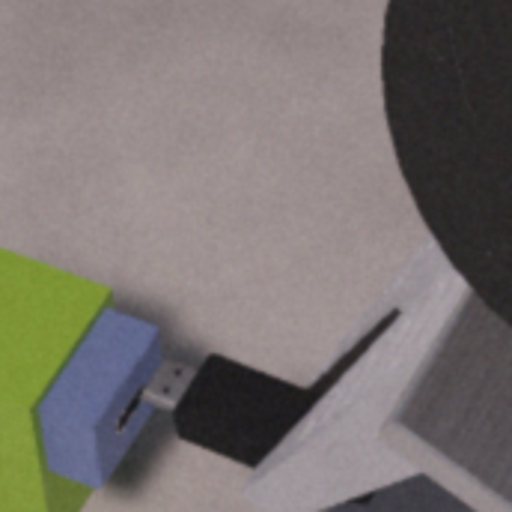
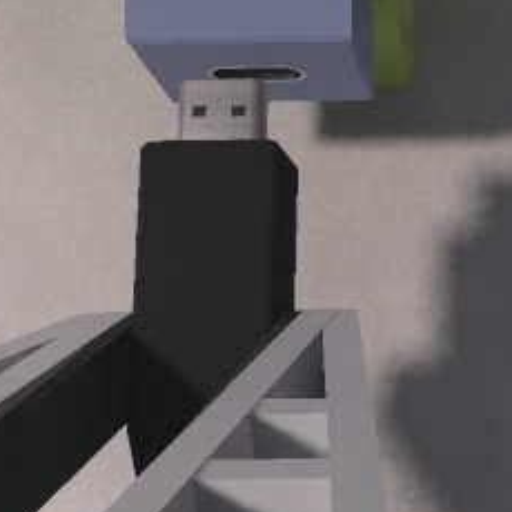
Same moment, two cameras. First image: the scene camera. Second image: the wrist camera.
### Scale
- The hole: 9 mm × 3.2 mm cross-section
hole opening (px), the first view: (130, 409)
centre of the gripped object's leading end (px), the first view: (154, 378)
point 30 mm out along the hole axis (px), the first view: (299, 472)
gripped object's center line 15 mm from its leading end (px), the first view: (238, 412)
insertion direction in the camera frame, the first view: [-0.90, -0.31, 0.31]
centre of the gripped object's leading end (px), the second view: (224, 82)
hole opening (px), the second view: (257, 73)
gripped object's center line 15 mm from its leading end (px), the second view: (218, 235)
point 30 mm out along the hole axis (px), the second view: (254, 358)
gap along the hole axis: 6 mm
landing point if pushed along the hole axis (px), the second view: (224, 27)
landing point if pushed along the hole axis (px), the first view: (123, 366)

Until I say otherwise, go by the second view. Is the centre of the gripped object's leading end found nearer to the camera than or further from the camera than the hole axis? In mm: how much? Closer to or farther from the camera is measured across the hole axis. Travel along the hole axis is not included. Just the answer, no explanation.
11 mm nearer

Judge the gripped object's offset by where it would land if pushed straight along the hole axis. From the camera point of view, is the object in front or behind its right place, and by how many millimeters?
In front, 11 mm

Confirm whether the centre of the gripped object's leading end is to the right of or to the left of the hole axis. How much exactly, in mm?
3 mm left

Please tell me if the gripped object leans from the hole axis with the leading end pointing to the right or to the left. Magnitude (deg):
1° right
